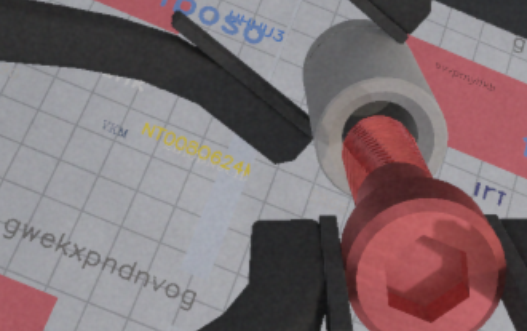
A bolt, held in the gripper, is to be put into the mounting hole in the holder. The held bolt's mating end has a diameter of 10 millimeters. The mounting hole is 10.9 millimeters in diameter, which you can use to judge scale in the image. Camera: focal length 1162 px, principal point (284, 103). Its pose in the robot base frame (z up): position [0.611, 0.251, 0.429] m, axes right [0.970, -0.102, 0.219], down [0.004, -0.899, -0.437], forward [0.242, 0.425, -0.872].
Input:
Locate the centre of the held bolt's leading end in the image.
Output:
(378, 150)

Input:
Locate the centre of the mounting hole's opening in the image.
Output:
(381, 142)

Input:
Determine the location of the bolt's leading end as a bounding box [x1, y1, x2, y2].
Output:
[342, 115, 414, 185]

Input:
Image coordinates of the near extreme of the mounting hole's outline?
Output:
(370, 107)

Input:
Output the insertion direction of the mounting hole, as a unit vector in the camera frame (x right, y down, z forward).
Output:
[-0.04, -0.32, 0.95]

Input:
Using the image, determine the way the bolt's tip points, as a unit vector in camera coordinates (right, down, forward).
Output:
[-0.02, -0.23, 0.97]

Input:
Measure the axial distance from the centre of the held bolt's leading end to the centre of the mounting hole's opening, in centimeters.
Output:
0.76

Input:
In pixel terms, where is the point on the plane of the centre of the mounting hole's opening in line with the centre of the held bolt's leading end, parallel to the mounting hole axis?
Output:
(371, 131)

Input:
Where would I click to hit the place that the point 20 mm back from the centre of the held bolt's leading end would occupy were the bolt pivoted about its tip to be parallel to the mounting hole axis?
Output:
(398, 212)

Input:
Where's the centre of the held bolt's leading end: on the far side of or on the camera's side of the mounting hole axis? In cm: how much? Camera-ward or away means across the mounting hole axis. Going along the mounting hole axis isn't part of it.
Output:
0.20 cm to the camera's side

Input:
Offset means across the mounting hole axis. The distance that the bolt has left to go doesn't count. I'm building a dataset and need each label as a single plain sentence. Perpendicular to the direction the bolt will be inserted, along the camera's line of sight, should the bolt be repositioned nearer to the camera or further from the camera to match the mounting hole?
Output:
It should be repositioned further from the camera.

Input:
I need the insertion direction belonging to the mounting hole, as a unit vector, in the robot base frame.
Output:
[0.19, 0.70, -0.69]

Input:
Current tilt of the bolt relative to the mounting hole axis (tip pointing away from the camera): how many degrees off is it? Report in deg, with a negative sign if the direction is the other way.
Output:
6

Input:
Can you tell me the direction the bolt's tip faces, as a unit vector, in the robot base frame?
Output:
[0.21, 0.62, -0.75]
